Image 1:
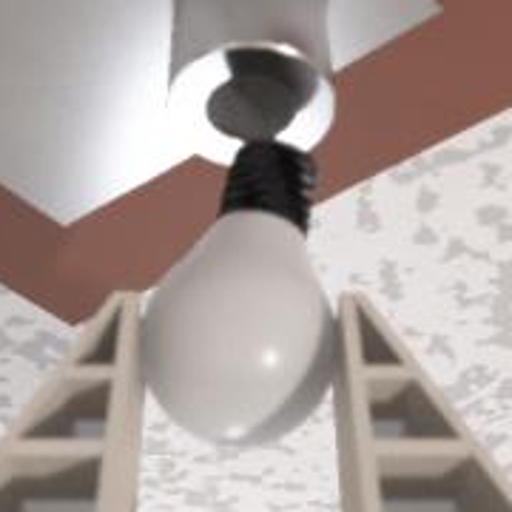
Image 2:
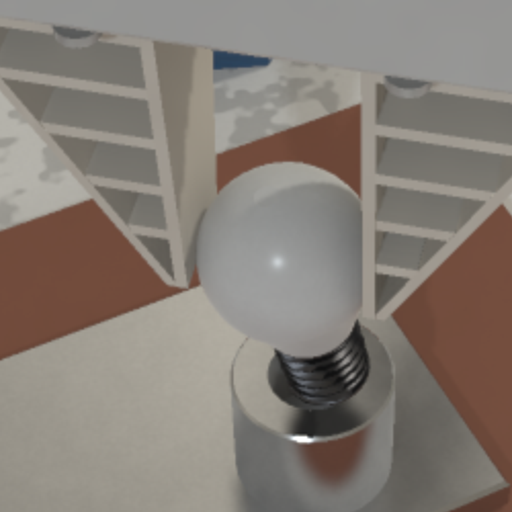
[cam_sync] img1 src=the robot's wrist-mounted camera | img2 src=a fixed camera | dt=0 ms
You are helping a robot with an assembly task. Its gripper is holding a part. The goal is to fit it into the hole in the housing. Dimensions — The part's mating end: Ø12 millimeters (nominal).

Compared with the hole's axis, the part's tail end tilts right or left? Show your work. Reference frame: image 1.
Leading end at [274, 163]
30 mm back along its center line: [232, 374]
If it were straight, that would be at [282, 365]
The difference has a component of 51.1 px left
At about 9.02 px/mm, that's 51.1 / 9.02 = 5.7 mm
Its tail end leans asin(5.7 / 30) = 11° that way, so its leading end points right
Answer: left
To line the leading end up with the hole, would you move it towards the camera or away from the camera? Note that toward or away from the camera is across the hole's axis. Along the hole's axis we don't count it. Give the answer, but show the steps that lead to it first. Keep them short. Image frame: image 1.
Image 1: leading end at [274, 163], hole at [250, 109]
Image 2: leading end at [329, 372], hole at [312, 373]
Let g be the gap along the axis, d the offset away from image 1's camera, and s the offset to the right in image 1
s ≈ 3.1 mm
In image 1 it looks 7.2 mm out along the axis: 0.69 g + 0.72 d - 0.01 s = 7.2
In image 2 it looks 0.2 mm out along the axis: 0.63 g - 0.76 d - 0.15 s = 0.2
Solving: g = 6.1 mm, d = 4.2 mm
Answer: towards
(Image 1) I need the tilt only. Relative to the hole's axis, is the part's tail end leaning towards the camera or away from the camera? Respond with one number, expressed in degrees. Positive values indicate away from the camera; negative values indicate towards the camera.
+6
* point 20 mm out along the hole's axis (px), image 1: [252, 225]
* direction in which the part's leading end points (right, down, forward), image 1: [0.19, -0.74, 0.65]
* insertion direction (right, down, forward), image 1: [0.00, -0.67, 0.74]
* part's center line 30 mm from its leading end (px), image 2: [280, 234]
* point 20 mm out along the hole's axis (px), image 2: [311, 278]
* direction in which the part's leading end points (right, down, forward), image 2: [0.19, 0.52, 0.83]
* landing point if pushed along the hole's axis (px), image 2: [329, 399]
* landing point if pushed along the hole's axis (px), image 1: [273, 130]
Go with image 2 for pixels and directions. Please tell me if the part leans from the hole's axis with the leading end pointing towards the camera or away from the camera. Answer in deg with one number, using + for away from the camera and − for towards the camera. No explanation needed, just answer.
+4
